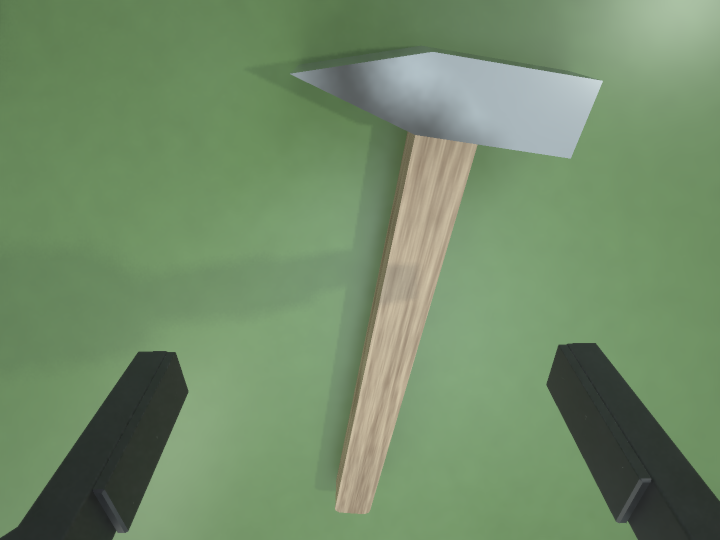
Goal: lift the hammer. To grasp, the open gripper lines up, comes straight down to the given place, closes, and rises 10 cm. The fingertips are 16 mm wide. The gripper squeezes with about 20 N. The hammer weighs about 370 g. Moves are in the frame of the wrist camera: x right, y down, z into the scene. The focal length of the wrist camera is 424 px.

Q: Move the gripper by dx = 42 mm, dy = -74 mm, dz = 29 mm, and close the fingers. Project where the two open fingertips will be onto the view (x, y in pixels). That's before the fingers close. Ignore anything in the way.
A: (334, 141) and (632, 135)

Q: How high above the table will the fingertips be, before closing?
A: 9 mm

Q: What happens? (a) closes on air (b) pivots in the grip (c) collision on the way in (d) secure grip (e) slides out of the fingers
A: d

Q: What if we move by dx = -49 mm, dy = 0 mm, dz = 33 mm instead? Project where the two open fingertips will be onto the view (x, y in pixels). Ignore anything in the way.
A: (85, 350) and (375, 344)

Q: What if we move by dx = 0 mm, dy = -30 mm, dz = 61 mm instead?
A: (242, 268) and (487, 263)

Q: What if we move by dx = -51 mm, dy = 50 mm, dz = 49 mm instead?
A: (107, 466) and (370, 461)

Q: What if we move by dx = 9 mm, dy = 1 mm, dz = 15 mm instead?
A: (230, 364) and (557, 357)

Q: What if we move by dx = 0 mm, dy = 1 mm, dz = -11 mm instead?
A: (166, 387) and (569, 379)
